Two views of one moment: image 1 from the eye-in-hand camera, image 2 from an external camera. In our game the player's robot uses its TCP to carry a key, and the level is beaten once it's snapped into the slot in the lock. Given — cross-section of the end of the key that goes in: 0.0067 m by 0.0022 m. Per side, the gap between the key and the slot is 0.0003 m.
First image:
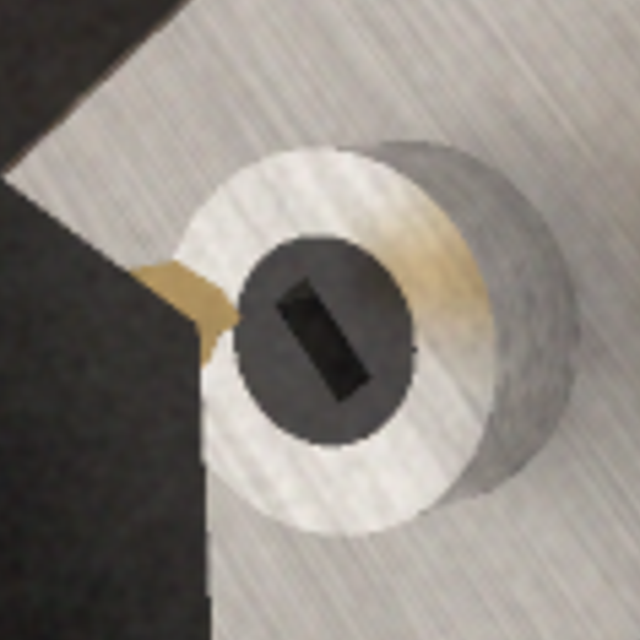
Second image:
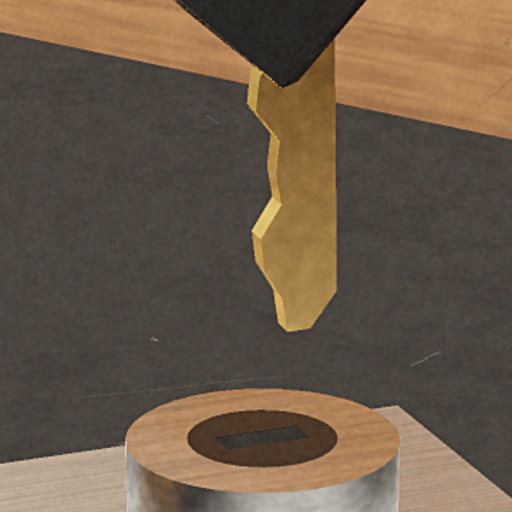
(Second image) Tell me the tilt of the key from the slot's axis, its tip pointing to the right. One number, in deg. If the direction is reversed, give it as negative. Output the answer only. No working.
1
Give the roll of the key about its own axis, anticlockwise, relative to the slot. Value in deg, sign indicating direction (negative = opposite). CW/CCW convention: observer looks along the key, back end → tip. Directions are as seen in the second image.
-3
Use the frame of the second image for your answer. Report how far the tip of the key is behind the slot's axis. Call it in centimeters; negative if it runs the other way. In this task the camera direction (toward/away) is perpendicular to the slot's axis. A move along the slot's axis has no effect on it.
0.07
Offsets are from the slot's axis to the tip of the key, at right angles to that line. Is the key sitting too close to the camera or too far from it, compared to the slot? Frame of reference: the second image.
Too far
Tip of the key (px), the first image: [219, 315]
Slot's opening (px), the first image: [322, 340]
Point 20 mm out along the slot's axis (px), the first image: [145, 379]
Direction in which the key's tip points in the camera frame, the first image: [0.51, 0.08, 0.85]
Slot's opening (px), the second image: [262, 438]
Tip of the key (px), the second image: [294, 325]
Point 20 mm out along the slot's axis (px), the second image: [262, 210]
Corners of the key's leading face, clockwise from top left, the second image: [278, 322], [301, 318], [310, 328], [287, 331]
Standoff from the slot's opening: 0.98 cm
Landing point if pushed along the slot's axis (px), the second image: [293, 434]
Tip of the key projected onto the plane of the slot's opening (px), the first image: [301, 299]
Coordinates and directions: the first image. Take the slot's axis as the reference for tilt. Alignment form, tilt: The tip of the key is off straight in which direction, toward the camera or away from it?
The tip is off straight by 2° away from the camera.
